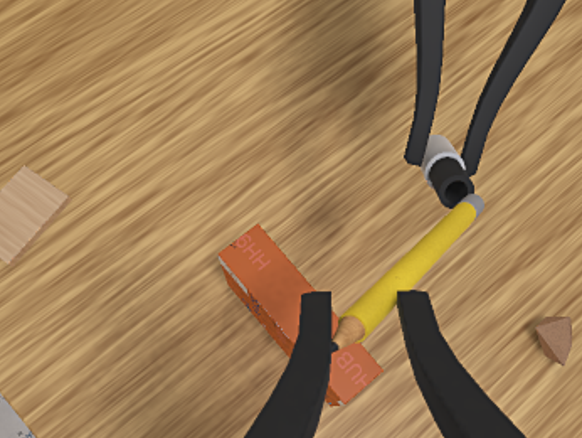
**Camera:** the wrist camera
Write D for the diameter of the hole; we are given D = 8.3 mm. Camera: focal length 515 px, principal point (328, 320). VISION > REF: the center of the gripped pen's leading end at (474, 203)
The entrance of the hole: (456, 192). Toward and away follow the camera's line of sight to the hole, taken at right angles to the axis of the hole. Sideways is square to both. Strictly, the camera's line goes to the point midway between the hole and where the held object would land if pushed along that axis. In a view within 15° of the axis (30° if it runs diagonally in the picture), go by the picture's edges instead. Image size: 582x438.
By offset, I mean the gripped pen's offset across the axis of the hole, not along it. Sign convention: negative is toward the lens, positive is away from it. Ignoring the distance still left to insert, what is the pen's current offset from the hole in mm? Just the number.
3
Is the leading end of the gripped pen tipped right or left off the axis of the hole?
Right
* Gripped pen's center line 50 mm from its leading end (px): (415, 263)
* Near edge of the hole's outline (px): (451, 183)
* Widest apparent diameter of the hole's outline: 24 px
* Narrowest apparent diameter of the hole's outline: 21 px
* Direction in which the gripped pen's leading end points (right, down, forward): [0.52, -0.49, 0.70]
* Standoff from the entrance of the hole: 10 mm
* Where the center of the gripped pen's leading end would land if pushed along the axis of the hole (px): (467, 193)
